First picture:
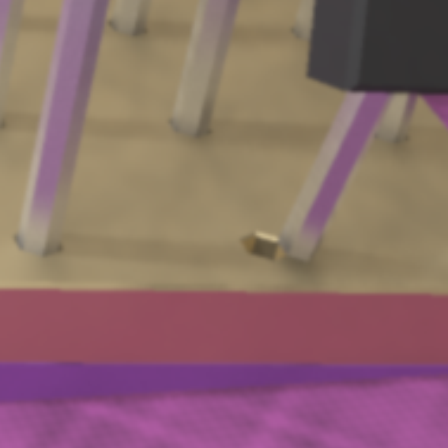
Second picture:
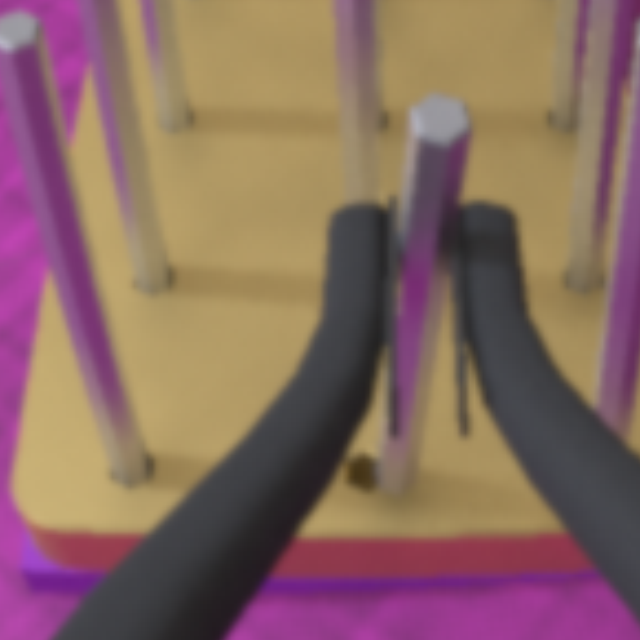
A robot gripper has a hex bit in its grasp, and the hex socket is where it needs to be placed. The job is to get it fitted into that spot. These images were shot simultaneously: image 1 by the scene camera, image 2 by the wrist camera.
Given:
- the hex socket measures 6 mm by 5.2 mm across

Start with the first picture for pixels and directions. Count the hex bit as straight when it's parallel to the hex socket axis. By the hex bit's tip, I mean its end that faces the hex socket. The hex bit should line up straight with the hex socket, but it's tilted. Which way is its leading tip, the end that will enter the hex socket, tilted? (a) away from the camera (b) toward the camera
a

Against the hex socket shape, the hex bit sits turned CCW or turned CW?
CCW

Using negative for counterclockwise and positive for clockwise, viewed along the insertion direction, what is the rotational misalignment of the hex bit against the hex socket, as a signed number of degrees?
-13°

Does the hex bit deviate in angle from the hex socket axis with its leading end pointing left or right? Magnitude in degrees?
8° left

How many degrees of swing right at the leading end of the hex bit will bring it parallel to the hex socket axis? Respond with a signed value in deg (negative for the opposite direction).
8
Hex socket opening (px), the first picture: (264, 246)
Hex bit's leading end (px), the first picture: (296, 248)
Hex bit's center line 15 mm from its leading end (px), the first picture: (340, 157)
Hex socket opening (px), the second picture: (366, 471)
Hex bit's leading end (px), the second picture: (395, 478)
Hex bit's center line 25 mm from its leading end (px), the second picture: (405, 398)
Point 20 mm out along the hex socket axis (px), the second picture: (359, 381)
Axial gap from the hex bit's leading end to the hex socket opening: 1 mm
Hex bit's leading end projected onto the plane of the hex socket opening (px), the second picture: (396, 480)
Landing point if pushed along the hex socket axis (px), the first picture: (295, 252)

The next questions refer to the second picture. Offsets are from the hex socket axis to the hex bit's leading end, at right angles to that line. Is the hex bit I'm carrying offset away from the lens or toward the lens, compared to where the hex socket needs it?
It's offset toward the lens.
